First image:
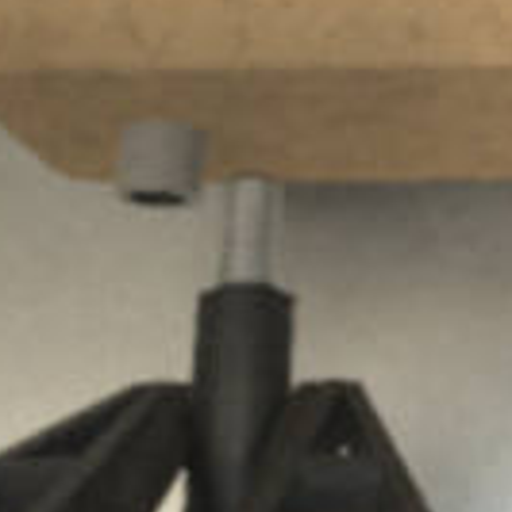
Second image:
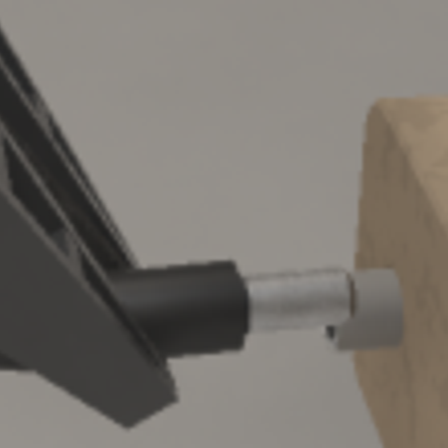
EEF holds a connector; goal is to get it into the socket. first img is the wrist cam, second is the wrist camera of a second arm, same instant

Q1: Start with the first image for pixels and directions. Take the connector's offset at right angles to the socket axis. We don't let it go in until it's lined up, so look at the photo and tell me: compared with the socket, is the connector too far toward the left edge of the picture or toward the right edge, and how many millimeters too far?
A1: Toward the right edge, 9 mm
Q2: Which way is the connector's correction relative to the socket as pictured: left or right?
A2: Left
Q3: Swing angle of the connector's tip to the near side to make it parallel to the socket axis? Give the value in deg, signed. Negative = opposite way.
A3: 1
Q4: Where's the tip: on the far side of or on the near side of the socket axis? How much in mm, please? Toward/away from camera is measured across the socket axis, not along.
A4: near side, 14 mm
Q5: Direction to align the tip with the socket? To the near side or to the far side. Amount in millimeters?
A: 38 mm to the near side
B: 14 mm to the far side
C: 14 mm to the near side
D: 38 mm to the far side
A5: B
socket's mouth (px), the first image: (157, 198)
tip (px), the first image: (253, 179)
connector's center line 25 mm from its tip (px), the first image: (237, 458)
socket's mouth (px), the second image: (329, 312)
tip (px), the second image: (350, 294)
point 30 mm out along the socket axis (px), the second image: (37, 340)
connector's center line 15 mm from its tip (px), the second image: (193, 309)
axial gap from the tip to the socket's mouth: 1 mm
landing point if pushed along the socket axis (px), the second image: (365, 293)
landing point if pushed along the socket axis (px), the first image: (254, 164)
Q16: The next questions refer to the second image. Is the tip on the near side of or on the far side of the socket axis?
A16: near side
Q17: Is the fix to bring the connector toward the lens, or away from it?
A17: Away from the lens, 16 mm.
